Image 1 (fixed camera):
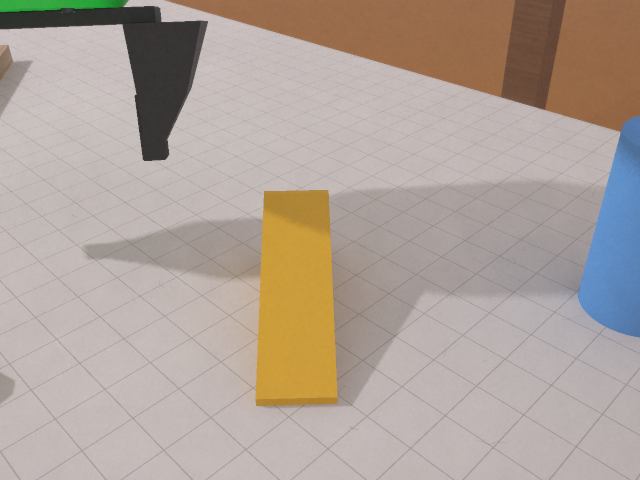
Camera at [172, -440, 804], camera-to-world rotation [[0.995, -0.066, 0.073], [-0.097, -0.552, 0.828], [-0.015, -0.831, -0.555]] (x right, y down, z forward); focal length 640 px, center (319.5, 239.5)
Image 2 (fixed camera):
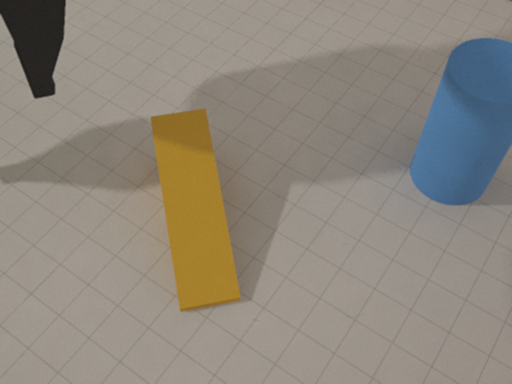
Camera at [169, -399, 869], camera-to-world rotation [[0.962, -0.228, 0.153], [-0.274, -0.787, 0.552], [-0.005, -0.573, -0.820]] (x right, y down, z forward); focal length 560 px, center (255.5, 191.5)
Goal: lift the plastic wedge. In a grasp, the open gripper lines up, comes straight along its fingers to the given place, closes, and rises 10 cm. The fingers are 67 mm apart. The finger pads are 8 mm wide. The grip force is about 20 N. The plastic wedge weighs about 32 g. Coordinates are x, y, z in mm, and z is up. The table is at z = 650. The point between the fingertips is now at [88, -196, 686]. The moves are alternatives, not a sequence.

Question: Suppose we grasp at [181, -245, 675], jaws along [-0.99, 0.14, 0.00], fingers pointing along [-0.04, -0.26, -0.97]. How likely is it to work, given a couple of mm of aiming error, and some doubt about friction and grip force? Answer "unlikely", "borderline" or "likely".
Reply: borderline

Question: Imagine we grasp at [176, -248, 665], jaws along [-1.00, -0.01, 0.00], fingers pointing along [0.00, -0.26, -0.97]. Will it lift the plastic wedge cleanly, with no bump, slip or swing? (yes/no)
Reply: yes

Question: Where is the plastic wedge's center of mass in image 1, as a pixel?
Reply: [297, 276]
